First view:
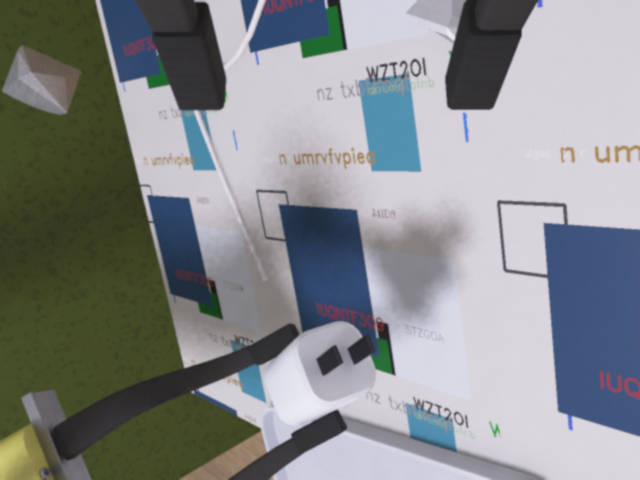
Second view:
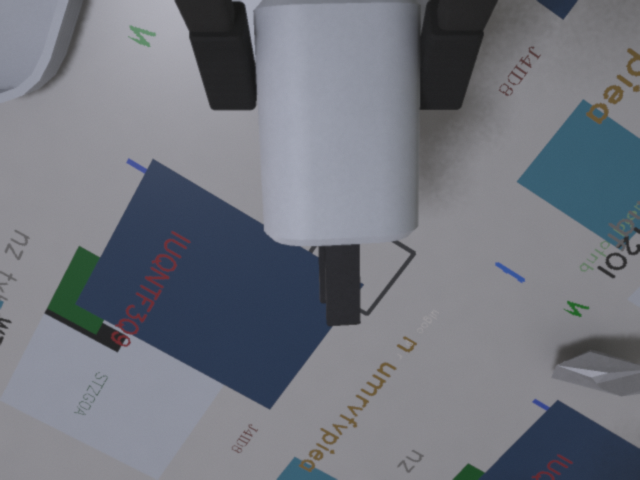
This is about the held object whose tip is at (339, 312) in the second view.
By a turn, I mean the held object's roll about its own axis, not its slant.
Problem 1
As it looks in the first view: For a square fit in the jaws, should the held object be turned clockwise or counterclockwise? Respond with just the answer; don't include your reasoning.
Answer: counterclockwise
